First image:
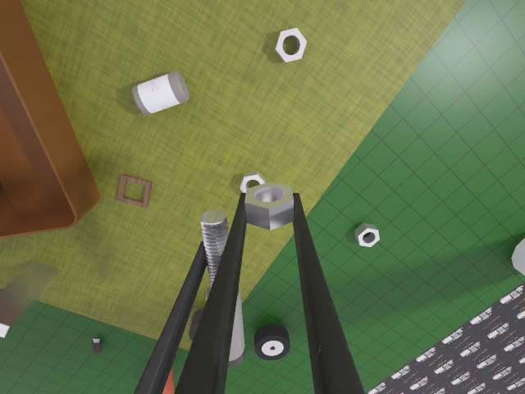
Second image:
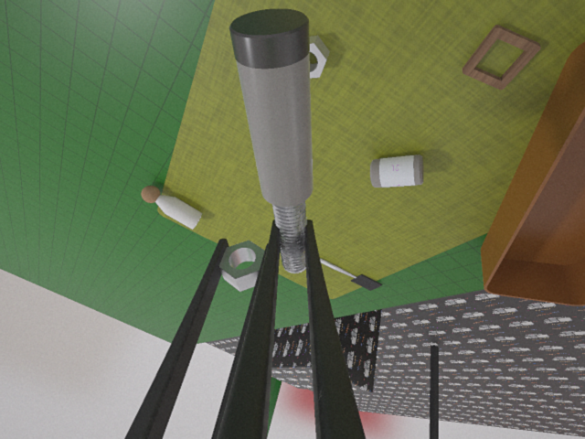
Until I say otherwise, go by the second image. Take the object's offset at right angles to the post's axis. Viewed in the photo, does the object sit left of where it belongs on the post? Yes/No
Yes
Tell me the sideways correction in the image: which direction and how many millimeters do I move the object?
Right, 30 mm
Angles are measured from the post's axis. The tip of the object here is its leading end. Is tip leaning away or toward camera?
away
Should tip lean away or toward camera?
toward
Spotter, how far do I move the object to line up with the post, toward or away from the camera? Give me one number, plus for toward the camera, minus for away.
+12 mm
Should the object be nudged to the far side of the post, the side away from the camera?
No
